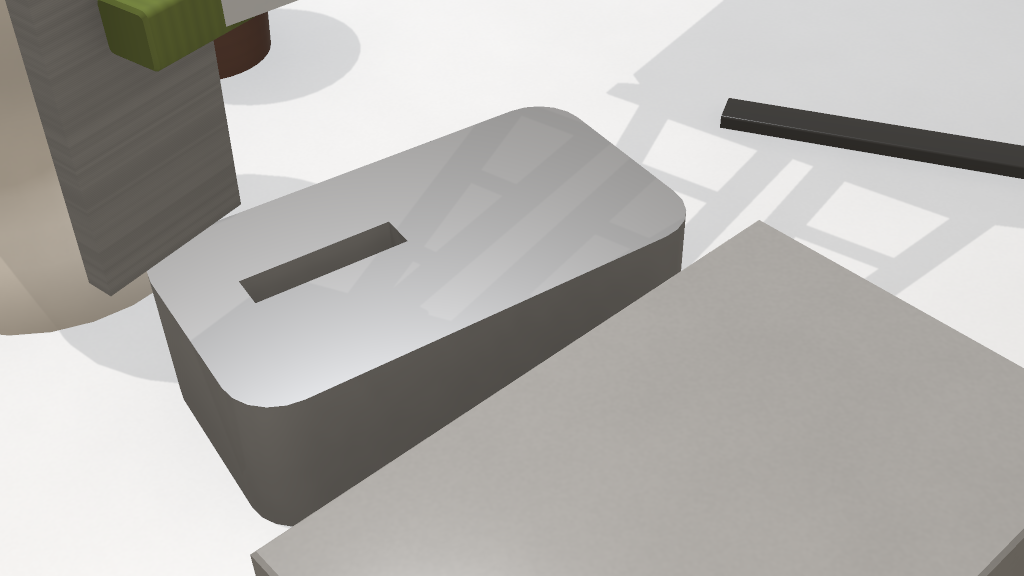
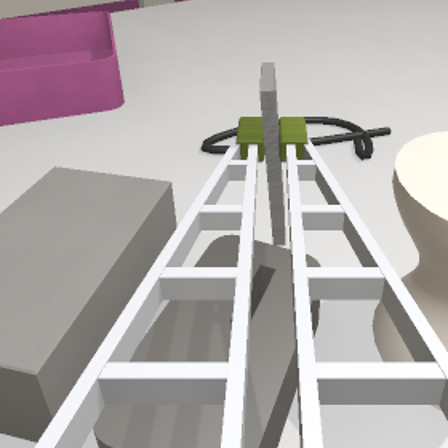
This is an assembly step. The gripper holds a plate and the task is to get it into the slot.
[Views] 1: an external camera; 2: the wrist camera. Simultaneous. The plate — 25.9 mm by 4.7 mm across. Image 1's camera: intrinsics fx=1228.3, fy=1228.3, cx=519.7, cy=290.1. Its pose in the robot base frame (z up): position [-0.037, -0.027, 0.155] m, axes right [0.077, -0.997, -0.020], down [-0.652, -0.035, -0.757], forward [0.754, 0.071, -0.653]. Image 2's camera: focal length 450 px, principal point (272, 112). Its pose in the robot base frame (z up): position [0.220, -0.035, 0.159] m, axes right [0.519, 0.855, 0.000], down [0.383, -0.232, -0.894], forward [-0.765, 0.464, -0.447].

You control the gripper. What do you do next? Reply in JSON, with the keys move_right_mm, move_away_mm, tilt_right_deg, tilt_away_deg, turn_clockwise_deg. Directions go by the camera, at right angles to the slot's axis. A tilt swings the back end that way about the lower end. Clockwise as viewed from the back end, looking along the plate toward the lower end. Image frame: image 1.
{"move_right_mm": 23.0, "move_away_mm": 6.2, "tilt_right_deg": -2, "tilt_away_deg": 4, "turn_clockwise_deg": 21}
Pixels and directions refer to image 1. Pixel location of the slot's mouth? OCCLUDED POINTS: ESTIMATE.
(324, 260)
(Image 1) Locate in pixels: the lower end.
(168, 243)
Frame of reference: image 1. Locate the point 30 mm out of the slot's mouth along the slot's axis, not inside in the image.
(299, 105)
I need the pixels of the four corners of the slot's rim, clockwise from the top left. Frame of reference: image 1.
(238, 281), (388, 221), (407, 241), (255, 303)
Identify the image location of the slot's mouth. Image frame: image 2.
(254, 293)
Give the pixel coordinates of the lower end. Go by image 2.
(279, 222)
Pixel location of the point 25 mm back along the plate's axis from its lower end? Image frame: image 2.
(274, 168)
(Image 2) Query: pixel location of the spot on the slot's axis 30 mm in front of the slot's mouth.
(252, 229)
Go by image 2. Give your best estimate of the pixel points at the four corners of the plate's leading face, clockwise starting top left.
(273, 202), (284, 202), (285, 245), (273, 246)
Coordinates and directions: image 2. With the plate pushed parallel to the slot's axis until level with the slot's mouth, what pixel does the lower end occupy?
(278, 250)
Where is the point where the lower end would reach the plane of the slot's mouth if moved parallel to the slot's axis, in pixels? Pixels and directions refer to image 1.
(186, 313)
